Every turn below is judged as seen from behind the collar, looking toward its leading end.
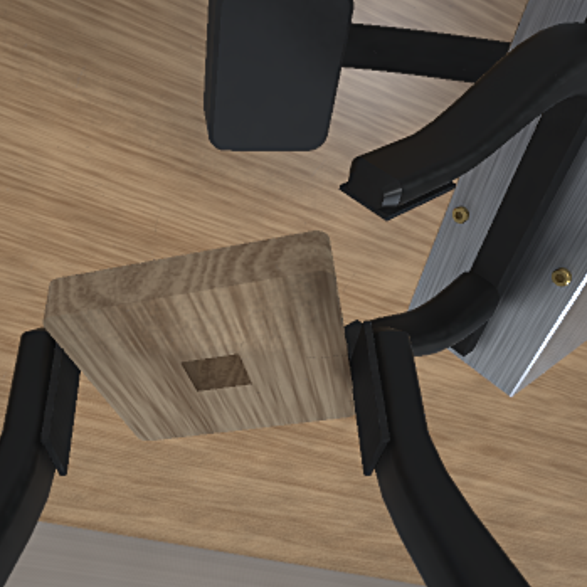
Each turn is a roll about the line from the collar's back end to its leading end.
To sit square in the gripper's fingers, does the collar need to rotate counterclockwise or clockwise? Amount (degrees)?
15° clockwise
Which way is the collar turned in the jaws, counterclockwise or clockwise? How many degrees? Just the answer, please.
15° counterclockwise
